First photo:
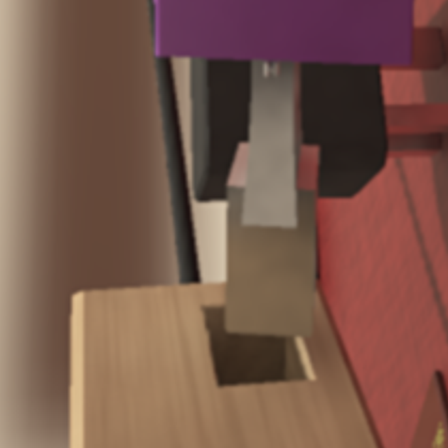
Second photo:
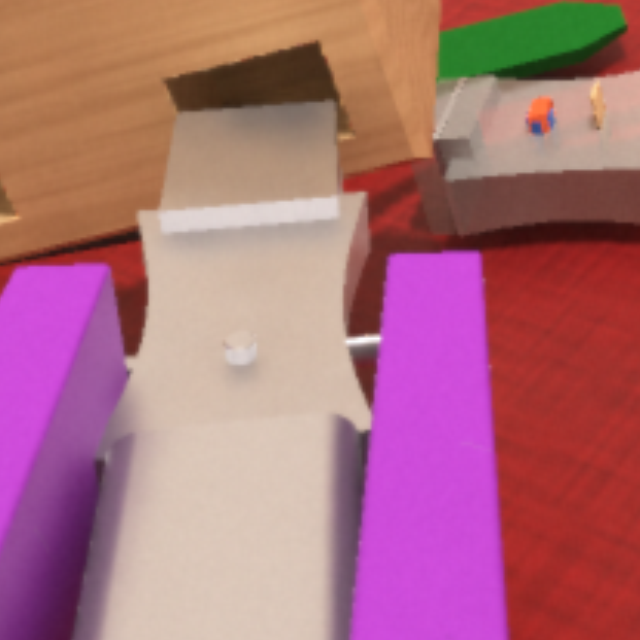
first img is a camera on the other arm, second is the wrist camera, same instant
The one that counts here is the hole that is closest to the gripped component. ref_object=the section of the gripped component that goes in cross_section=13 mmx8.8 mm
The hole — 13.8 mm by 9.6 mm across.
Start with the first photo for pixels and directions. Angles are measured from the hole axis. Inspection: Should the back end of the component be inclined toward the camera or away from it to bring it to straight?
The back end should be inclined 6° toward the camera.

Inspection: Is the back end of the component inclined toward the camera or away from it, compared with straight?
The back end is inclined 6° away from the camera.

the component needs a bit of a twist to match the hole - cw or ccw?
ccw

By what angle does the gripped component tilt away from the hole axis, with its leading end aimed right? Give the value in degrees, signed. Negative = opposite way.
1

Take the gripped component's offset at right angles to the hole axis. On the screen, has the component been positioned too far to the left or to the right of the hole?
It has been positioned too far to the right.

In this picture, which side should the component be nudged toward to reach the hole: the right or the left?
It should be nudged toward the left.

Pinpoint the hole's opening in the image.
(255, 340)

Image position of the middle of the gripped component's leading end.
(273, 305)

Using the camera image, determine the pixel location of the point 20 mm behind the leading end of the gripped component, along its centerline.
(276, 120)

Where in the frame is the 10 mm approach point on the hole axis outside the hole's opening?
(257, 252)

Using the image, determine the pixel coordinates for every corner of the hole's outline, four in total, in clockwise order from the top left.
(203, 306), (287, 300), (312, 378), (218, 385)

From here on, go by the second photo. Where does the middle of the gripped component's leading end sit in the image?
(261, 149)

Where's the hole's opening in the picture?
(259, 108)

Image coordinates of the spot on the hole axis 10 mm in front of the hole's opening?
(242, 172)

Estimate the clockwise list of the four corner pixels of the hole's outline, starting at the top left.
(163, 81), (318, 42), (352, 135), (202, 172)

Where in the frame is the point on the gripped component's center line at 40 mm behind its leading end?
(237, 489)

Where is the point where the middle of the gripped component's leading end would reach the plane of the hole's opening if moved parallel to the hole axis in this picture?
(267, 125)

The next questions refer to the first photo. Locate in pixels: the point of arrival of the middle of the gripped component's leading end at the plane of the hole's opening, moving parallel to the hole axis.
(272, 338)

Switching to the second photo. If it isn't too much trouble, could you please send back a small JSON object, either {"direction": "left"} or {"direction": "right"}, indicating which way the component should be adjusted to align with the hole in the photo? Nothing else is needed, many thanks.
{"direction": "left"}

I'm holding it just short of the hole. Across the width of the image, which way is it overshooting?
To the right.
